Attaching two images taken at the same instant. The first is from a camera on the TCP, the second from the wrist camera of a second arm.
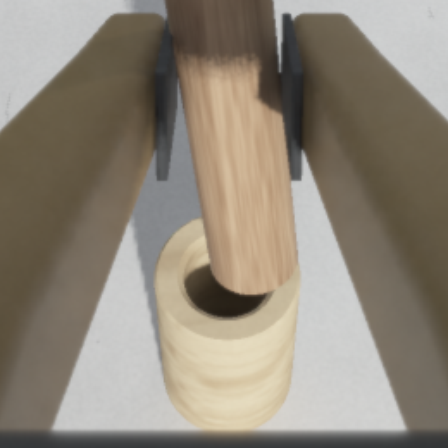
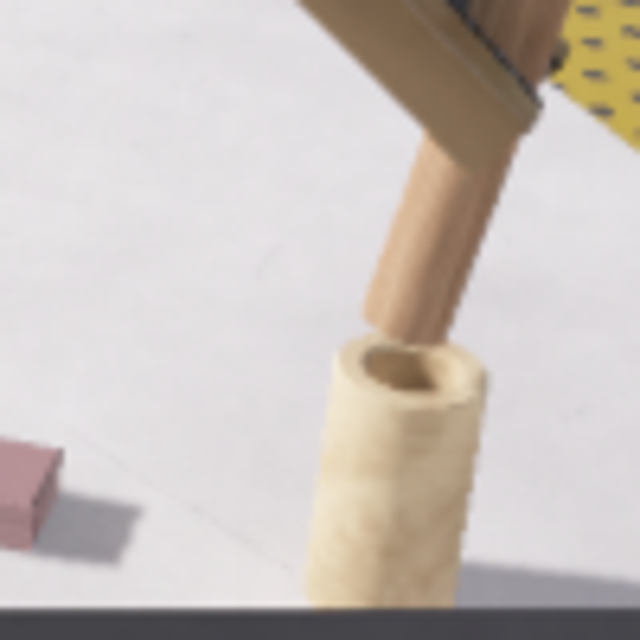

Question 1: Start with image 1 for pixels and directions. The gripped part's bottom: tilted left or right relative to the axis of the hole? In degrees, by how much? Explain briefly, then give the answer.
Bottom at [253, 258]
30 mm back along its center line: [231, 91]
If it were straight, that would be at [258, 128]
The difference has a component of 27.1 px left
At about 9.17 px/mm, that's 27.1 / 9.17 = 3.0 mm
Its rear end leans asin(3.0 / 30) = 6° that way, so its bottom points right
So: right, 6 degrees
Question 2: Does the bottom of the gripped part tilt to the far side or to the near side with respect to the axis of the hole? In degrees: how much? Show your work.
If it were straight, the gripped part would be seen about 28° from end-on
It's seen about 38° from end-on
Its rear end leans 38 - 28 = 10° to the far side, so its bottom points to the near side
So: near side, 10 degrees
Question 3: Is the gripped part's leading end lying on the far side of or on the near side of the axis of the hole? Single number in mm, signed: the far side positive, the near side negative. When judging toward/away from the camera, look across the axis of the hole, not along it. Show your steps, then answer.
Image 1: bottom at [253, 258], hole at [227, 274]
Image 2: bottom at [403, 324], hole at [412, 367]
Let g be the gap along the axis, d the offset away from image 1's camera, and s the offset to the right in image 1
s ≈ 3.4 mm
In image 1 it looks 2.0 mm out along the axis: 0.45 g + 0.89 d - 0.02 s = 2.0
In image 2 it looks 4.9 mm out along the axis: 0.88 g - 0.08 d - 0.47 s = 4.9
Solving: g = 7.3 mm, d = -1.3 mm
So: -1.3
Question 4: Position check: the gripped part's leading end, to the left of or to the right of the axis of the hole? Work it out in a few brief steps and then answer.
Bottom at [253, 258], hole at [227, 274]
Gap along the axis ≈ 7.3 mm
Pushed straight in, it lands at [253, 284]
Its miss has a component of 25.8 px right
Scale that way ≈ 7.66 px/mm
Offset = 25.8 / 7.66 = 3.4 mm
So: right
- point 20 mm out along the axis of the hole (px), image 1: [227, 197]
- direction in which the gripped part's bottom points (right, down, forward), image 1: [0.10, 0.71, 0.70]
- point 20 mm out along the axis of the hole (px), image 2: [435, 221]
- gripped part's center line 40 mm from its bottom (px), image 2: [512, 26]
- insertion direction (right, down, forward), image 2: [-0.13, 0.94, 0.32]
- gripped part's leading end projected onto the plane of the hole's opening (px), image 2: [395, 377]
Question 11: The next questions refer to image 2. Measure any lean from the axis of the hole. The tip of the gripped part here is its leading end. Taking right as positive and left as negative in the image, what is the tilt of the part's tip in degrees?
-11°
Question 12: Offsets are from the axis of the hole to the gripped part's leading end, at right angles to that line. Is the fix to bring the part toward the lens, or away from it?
Away from the lens, 3.1 mm.
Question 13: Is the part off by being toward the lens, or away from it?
Toward the lens, 3.1 mm.
